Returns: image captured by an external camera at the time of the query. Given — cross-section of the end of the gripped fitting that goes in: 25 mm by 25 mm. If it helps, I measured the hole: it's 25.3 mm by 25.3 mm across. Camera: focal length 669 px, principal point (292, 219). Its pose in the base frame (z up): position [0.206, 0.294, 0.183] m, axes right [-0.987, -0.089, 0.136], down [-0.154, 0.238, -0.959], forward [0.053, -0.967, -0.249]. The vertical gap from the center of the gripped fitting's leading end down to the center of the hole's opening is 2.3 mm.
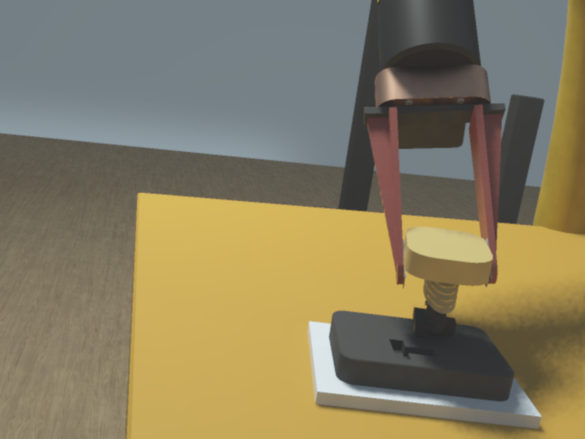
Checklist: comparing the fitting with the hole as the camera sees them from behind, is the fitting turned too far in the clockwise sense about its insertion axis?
Yes

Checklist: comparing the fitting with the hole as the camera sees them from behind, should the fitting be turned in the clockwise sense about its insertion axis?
No

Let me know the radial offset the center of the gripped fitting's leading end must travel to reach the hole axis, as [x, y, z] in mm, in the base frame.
[13.8, 27.7, 0.0]

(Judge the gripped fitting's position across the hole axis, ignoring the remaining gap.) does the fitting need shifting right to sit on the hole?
no

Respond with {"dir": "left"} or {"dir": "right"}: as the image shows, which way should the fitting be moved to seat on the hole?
{"dir": "left"}

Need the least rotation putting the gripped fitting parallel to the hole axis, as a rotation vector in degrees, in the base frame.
[3, -2, 0]

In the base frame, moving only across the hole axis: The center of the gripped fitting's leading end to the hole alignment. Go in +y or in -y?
+y

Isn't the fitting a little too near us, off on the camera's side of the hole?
No

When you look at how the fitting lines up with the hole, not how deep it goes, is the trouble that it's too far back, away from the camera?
Yes

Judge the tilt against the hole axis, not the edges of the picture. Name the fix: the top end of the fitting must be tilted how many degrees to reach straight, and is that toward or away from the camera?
3 degrees away from the camera

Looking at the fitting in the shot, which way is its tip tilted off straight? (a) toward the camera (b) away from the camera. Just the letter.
b

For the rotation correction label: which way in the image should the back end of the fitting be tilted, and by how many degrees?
Right, 2°

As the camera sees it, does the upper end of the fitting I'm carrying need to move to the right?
Yes
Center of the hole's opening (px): (413, 350)
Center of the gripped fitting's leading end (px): (432, 331)
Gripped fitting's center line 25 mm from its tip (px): (439, 294)
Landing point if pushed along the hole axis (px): (432, 335)
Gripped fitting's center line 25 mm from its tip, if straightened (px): (440, 294)
